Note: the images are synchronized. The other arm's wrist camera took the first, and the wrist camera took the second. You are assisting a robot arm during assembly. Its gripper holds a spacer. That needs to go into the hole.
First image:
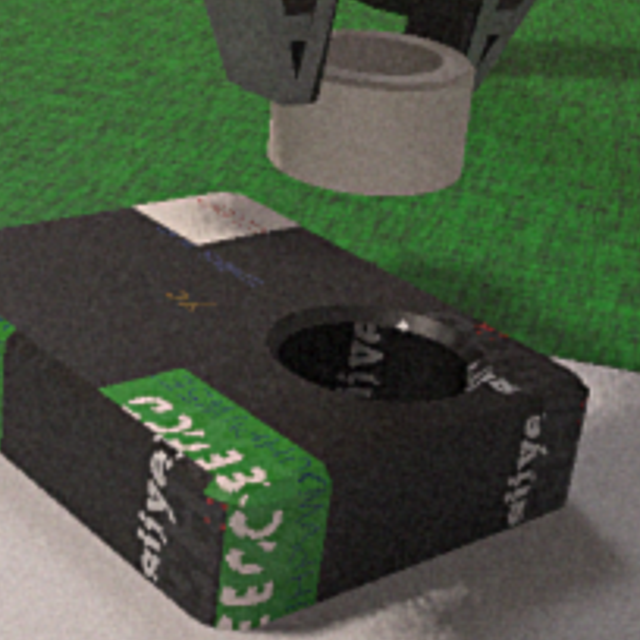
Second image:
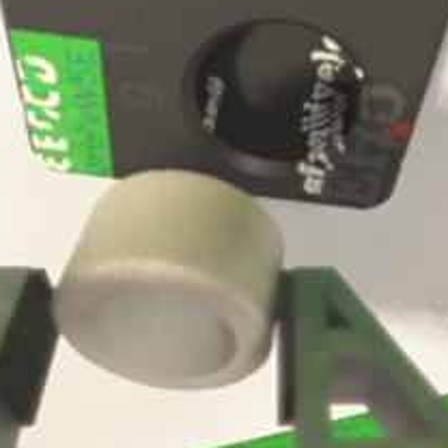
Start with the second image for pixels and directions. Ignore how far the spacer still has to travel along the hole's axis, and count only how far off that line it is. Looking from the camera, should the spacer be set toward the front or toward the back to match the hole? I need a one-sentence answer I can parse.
It should be set toward the front.

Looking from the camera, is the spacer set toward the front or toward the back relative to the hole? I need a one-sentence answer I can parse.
It is set toward the back.

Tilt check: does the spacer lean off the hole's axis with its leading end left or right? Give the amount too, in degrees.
2 degrees right
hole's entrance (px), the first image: x=377, y=350
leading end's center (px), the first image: x=364, y=160
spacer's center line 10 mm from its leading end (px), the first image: x=372, y=86
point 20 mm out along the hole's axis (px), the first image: x=396, y=220
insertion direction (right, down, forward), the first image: [-0.12, 0.90, 0.42]
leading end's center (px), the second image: x=188, y=243
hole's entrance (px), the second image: x=276, y=105
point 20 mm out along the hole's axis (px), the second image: x=266, y=188
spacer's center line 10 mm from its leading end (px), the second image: x=169, y=306
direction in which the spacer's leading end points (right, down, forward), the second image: [0.10, -0.66, 0.74]
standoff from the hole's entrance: 30.4 mm
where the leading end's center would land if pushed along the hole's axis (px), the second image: x=220, y=106
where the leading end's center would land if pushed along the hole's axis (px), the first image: x=336, y=368
